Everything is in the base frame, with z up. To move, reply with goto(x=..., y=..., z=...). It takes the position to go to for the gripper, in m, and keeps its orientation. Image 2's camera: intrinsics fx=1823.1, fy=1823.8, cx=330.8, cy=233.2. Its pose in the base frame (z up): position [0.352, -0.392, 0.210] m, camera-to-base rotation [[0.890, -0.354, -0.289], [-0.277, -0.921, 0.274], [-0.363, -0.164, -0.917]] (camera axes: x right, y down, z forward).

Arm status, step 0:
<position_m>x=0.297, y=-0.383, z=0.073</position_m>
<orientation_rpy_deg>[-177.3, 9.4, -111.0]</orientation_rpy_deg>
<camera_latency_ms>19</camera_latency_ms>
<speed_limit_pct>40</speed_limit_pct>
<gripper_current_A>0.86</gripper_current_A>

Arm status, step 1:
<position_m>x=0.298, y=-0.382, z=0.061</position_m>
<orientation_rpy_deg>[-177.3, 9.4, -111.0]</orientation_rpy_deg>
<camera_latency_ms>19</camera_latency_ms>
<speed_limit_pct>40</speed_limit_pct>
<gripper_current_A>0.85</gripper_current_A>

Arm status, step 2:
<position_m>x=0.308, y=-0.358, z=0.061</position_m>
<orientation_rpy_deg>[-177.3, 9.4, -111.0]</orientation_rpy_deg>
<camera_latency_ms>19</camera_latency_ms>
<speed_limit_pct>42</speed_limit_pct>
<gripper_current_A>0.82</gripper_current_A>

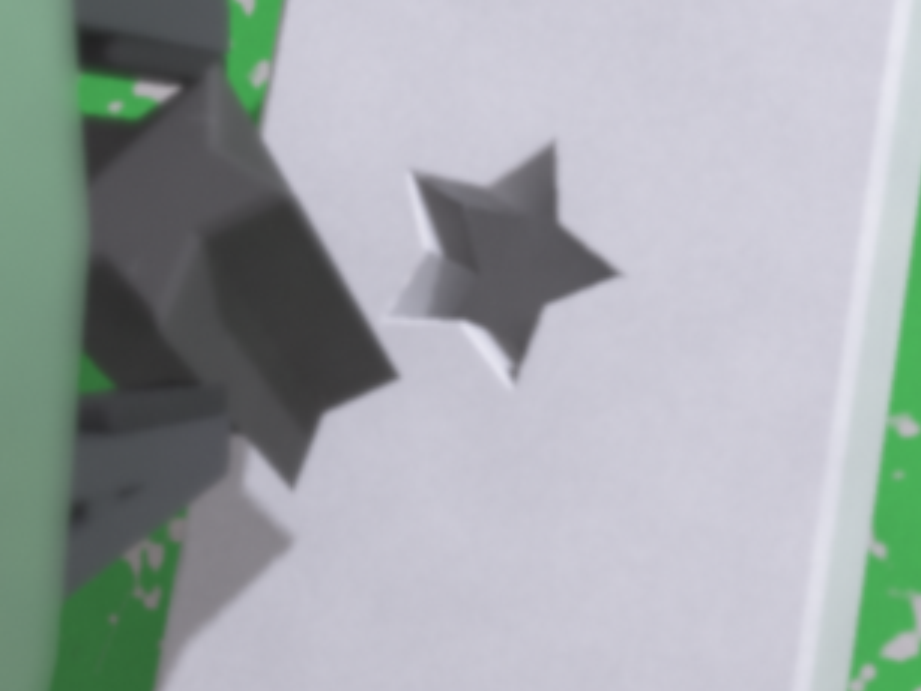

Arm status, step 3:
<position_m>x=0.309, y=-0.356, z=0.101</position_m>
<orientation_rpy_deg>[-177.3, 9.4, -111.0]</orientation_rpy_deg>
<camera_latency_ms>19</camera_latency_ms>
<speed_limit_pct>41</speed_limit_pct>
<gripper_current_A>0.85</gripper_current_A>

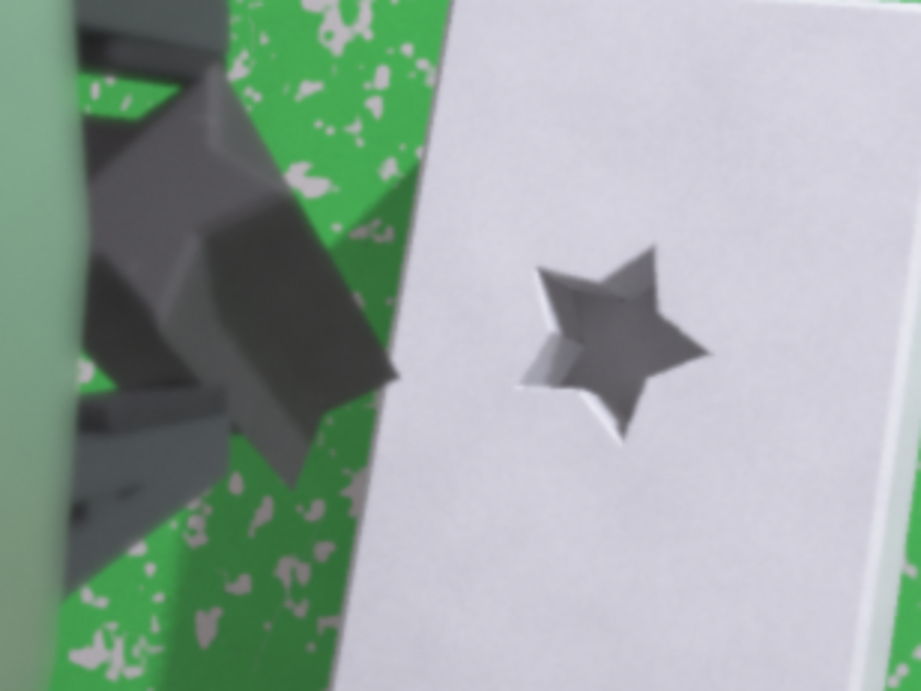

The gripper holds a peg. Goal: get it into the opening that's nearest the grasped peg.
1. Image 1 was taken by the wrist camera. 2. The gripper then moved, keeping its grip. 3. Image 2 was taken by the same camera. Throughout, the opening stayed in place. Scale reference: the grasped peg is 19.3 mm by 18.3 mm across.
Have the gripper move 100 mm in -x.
goto(x=0.209, y=-0.356, z=0.101)
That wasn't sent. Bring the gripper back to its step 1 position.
goto(x=0.298, y=-0.382, z=0.061)
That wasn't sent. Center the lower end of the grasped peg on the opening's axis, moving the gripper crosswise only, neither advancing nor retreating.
goto(x=0.326, y=-0.353, z=0.101)
